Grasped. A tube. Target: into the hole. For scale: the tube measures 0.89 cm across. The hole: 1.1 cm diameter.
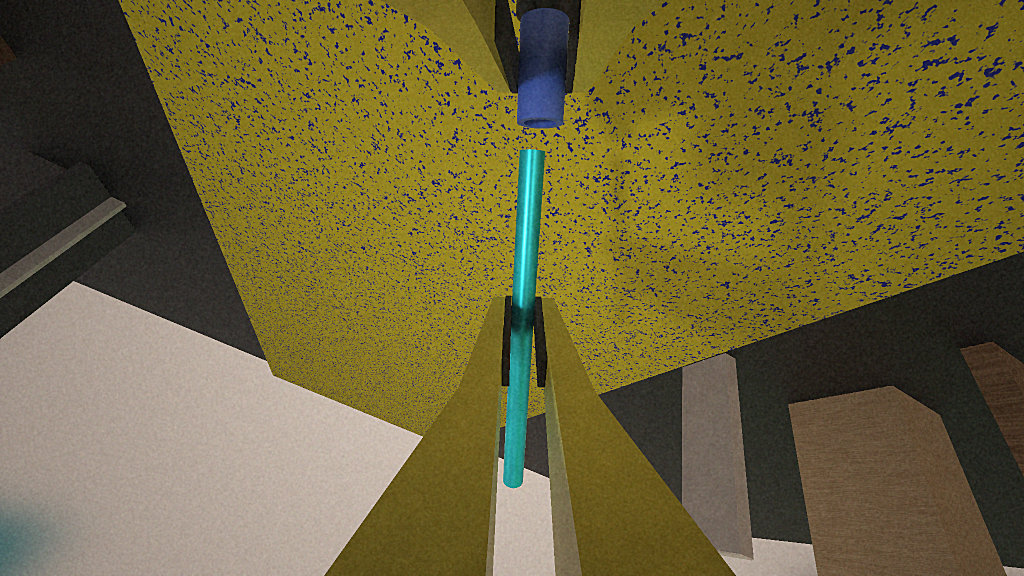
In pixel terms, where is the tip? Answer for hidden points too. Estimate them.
(532, 151)
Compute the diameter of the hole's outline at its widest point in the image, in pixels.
32 px
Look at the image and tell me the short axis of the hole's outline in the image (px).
8 px
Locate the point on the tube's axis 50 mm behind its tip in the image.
(524, 290)
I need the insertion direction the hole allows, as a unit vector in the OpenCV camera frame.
[0.03, -0.98, -0.21]
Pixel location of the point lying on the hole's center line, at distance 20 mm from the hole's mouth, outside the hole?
(537, 183)
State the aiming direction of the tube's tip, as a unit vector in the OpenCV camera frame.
[0.05, -0.97, -0.25]
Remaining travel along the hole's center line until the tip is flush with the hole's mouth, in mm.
9 mm
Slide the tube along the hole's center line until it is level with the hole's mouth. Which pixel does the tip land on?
(533, 122)
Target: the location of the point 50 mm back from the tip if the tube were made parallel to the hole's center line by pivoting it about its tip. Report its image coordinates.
(526, 292)
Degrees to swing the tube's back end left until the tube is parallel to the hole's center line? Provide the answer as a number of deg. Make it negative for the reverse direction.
-1
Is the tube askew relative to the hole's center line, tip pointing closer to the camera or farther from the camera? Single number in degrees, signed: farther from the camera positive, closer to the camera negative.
-3
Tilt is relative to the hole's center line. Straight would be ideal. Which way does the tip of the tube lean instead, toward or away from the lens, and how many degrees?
Toward the lens, 3°
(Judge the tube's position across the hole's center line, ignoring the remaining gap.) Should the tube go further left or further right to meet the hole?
right
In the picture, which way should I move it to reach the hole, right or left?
right
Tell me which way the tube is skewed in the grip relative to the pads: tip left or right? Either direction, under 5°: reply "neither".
neither
